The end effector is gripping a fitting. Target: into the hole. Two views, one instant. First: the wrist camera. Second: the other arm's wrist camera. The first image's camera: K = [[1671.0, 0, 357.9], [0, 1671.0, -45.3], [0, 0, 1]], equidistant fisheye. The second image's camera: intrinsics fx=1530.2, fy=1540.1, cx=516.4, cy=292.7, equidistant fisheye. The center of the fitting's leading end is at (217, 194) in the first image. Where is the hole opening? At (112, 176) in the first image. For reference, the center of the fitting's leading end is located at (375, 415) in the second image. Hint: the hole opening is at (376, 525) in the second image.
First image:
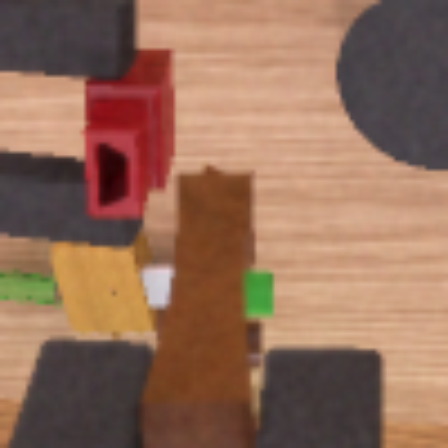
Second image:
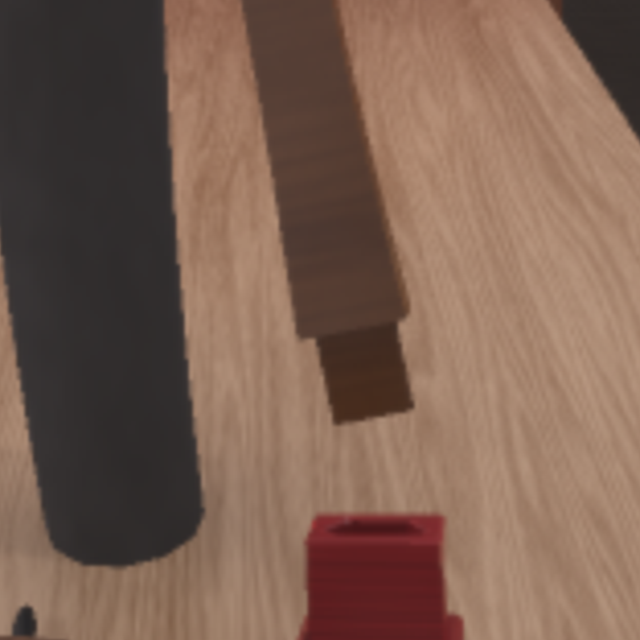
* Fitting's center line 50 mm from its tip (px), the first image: (207, 350)
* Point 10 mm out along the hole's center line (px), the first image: (100, 215)
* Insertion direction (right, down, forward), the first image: [0.01, -0.32, 0.95]
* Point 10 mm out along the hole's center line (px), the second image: (373, 411)
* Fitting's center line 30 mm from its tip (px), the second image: (308, 93)
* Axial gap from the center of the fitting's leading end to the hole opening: 6.0 mm
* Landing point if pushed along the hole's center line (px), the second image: (376, 477)
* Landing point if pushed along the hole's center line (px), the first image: (222, 171)
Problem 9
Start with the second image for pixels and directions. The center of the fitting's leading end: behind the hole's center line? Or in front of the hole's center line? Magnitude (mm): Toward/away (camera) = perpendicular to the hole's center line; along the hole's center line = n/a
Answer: Behind, 13.3 mm
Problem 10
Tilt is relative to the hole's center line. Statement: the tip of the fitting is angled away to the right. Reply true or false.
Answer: true
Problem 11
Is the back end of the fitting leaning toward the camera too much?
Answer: No
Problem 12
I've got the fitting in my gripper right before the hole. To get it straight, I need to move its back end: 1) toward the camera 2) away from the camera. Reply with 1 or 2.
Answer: 1
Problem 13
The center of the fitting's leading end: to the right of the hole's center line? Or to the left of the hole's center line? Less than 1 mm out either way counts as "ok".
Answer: ok
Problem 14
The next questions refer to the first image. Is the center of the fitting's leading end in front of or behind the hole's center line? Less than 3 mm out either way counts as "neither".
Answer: In front
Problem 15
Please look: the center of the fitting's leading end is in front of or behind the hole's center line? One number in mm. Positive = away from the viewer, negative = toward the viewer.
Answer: -4.4
